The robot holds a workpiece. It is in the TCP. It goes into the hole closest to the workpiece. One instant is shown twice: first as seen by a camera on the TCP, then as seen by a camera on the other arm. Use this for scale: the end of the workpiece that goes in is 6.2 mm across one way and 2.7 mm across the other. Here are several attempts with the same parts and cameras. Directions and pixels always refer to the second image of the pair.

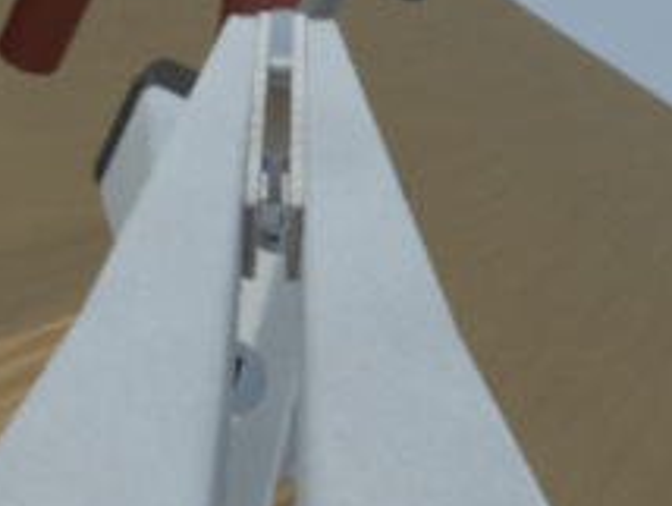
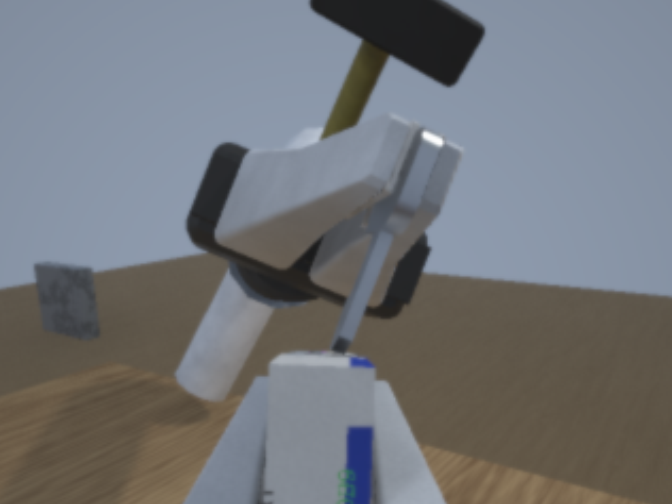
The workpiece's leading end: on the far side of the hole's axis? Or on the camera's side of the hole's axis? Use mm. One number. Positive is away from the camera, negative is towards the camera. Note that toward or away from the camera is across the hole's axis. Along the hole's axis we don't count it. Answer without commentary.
1.9
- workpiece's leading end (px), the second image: (336, 352)
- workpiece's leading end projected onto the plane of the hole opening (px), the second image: (336, 355)
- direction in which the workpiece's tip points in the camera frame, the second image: [-0.37, 0.93, 0.00]

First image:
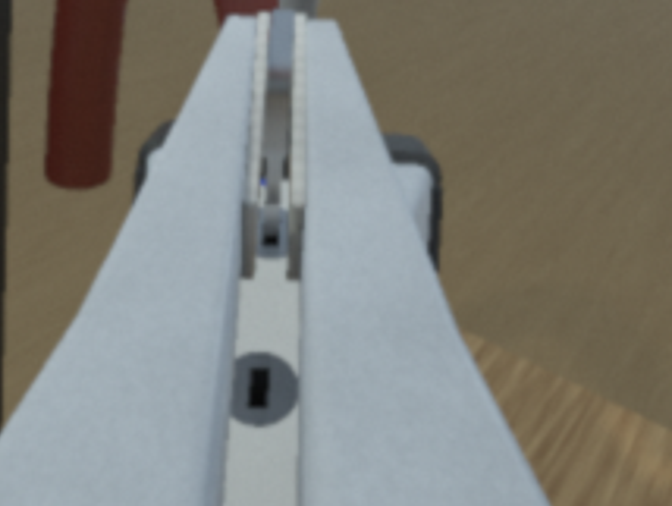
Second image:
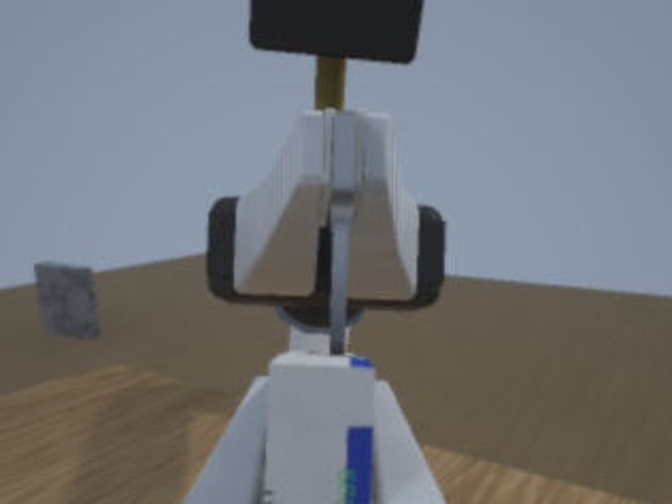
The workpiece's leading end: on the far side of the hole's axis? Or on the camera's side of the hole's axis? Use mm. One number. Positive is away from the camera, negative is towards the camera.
0.0
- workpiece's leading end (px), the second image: (336, 355)
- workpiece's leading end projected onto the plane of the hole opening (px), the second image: (336, 355)
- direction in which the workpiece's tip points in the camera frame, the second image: [-0.03, 1.00, -0.01]

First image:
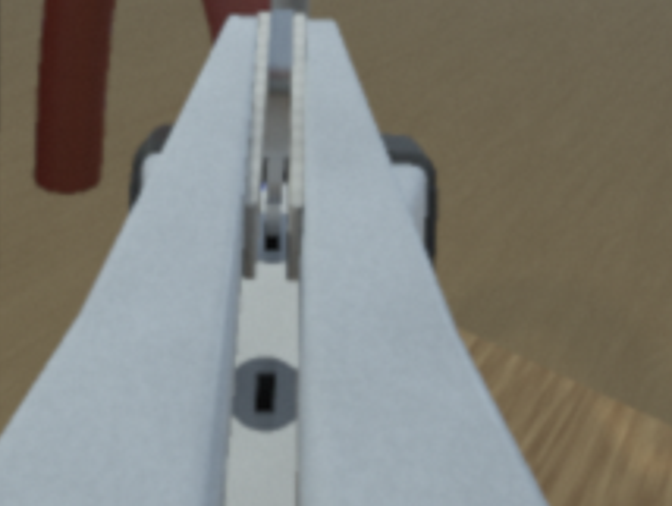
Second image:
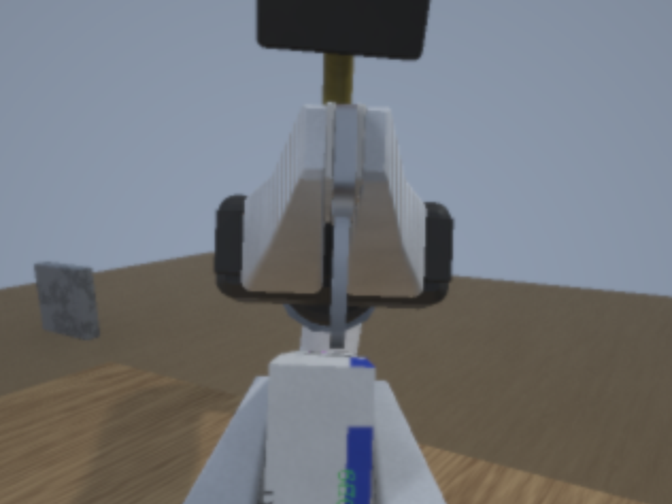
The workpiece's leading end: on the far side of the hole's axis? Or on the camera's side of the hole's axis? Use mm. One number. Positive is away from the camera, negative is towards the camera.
0.0
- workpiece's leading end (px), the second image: (336, 349)
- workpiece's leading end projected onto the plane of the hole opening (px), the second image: (336, 355)
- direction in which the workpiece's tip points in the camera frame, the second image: [-0.04, 1.00, -0.01]

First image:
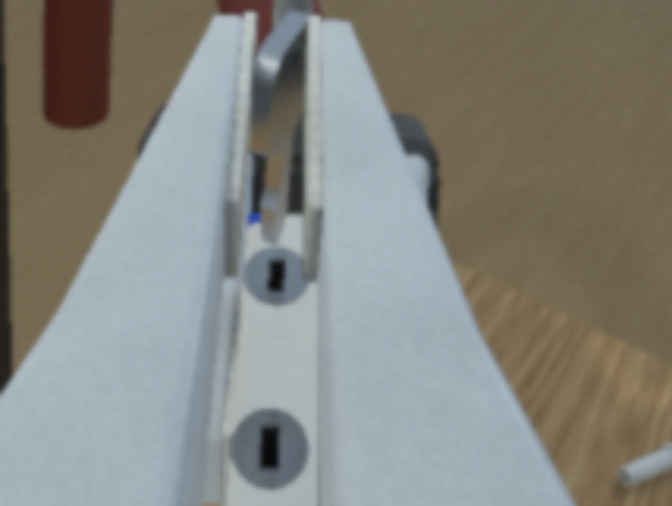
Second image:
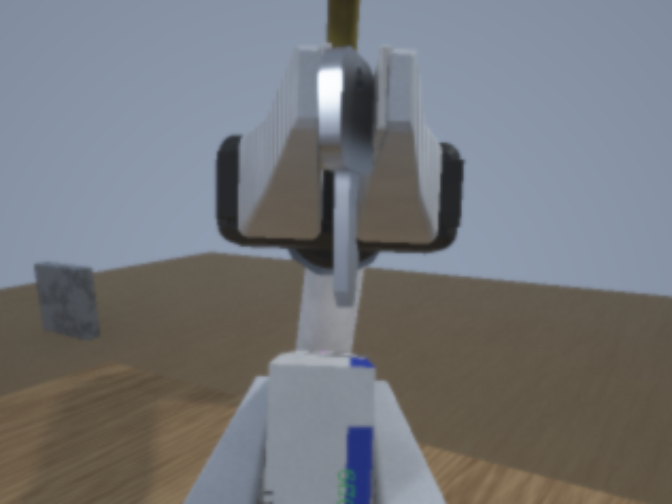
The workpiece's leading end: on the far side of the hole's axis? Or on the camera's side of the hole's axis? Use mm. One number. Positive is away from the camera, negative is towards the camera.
-1.0
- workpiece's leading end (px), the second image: (345, 306)
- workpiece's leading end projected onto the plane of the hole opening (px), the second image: (343, 356)
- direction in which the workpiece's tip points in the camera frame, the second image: [-0.01, 0.99, 0.15]

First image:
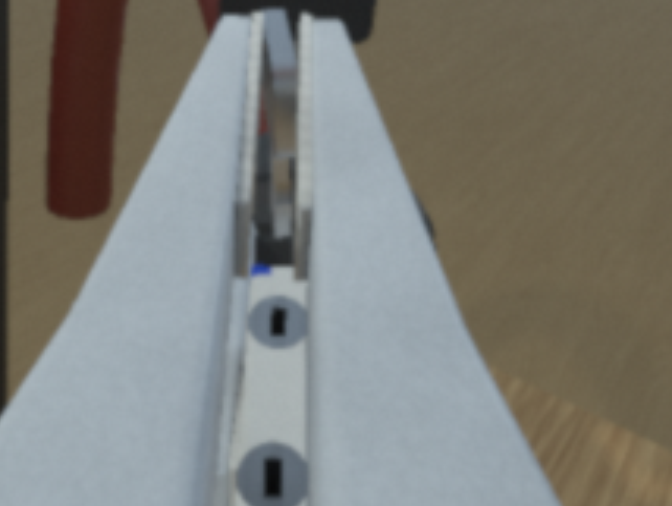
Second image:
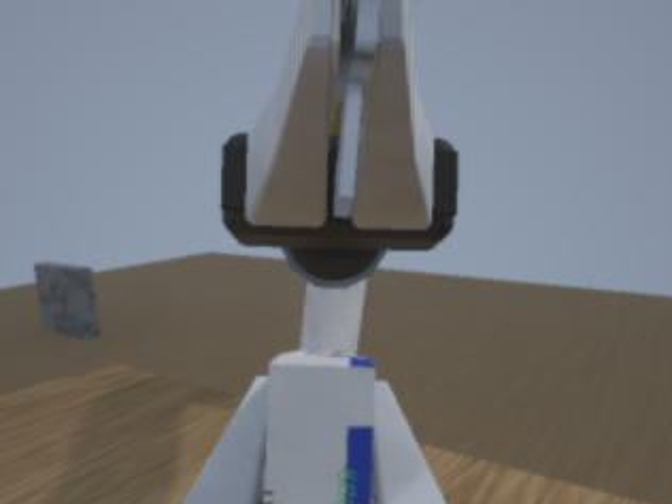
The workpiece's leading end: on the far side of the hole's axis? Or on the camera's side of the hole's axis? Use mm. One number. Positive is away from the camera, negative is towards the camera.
1.3
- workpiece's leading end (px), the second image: (341, 216)
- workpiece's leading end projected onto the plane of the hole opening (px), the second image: (336, 355)
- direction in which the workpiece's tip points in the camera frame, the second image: [-0.08, 1.00, -0.01]

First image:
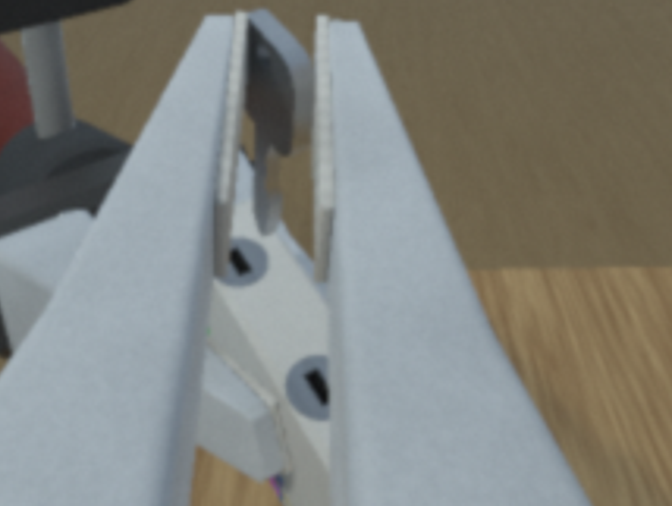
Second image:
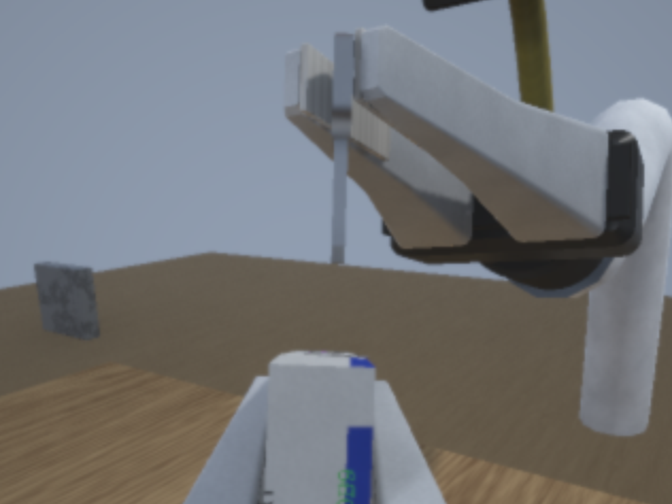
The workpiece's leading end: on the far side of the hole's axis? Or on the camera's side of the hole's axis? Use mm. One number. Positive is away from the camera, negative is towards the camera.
9.9
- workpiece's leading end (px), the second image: (337, 262)
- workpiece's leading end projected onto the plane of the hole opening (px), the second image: (334, 354)
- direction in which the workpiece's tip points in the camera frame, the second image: [-0.03, 1.00, 0.01]
